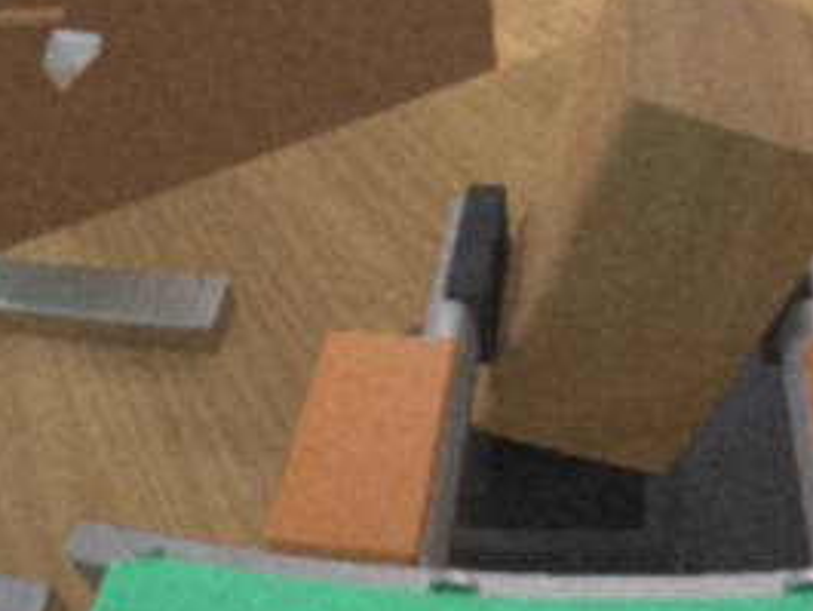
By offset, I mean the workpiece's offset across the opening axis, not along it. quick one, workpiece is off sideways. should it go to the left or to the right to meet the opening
to the left
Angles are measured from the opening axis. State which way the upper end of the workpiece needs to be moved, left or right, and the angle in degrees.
Left, 21 degrees
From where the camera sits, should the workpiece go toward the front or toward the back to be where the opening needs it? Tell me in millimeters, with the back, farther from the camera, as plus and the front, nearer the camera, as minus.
+3.0 mm
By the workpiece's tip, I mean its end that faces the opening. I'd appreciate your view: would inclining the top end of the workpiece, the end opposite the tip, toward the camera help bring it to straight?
No
